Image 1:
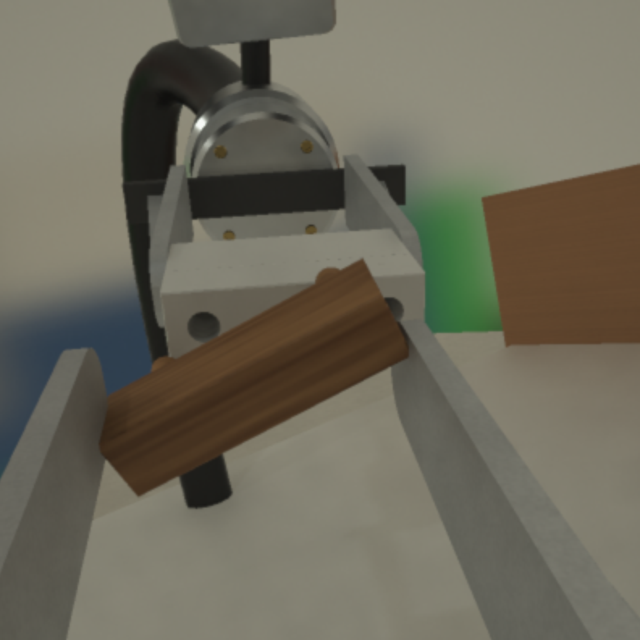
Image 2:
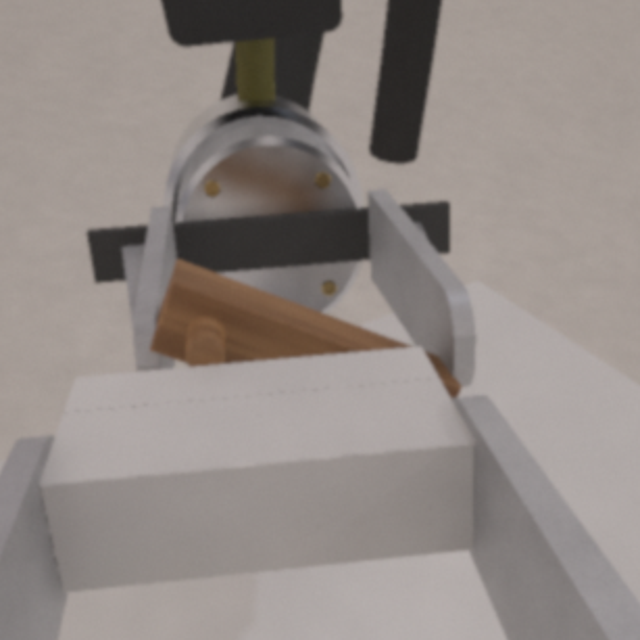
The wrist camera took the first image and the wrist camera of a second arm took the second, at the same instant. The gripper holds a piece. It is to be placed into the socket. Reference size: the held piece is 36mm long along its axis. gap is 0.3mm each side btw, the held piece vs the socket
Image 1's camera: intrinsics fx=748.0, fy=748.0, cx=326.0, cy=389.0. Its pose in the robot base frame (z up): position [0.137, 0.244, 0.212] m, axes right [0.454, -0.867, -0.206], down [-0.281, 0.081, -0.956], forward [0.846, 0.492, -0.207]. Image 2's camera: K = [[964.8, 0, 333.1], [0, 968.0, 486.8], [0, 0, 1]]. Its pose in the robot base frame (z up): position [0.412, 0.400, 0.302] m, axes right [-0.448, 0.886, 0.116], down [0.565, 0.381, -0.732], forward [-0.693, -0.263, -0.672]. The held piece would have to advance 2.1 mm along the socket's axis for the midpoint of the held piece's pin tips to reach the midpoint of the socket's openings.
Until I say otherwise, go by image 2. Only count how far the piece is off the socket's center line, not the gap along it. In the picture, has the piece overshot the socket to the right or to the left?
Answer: It has overshot to the right.
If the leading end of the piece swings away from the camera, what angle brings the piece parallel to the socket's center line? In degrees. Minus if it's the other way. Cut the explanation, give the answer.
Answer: +2
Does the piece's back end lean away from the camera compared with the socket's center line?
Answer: yes
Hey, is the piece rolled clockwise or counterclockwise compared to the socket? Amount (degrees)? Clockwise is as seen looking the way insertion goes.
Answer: counterclockwise, 25 degrees
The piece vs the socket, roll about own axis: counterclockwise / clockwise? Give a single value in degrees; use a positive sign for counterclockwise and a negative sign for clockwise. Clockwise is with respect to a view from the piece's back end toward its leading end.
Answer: +25
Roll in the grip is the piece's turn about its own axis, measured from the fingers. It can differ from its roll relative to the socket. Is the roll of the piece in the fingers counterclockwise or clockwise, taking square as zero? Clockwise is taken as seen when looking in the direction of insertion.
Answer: counterclockwise
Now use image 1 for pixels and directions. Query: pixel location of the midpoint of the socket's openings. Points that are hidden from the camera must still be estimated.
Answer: [297, 319]
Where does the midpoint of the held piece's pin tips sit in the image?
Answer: [247, 325]
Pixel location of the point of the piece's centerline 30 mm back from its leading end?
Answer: [252, 387]
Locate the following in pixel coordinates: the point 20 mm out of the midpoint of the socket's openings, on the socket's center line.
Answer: [305, 353]
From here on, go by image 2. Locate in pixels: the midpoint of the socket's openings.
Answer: [255, 407]
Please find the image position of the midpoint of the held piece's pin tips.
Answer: [317, 395]
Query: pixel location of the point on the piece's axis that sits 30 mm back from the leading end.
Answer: [304, 347]
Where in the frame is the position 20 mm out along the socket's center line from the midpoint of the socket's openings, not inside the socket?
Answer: [251, 368]
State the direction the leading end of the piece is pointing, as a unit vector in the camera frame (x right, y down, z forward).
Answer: [0.11, 0.43, -0.90]
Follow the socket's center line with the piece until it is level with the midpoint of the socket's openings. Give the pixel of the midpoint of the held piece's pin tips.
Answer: [318, 400]
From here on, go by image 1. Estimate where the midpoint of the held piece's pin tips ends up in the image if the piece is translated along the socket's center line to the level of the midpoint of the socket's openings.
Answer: [247, 322]
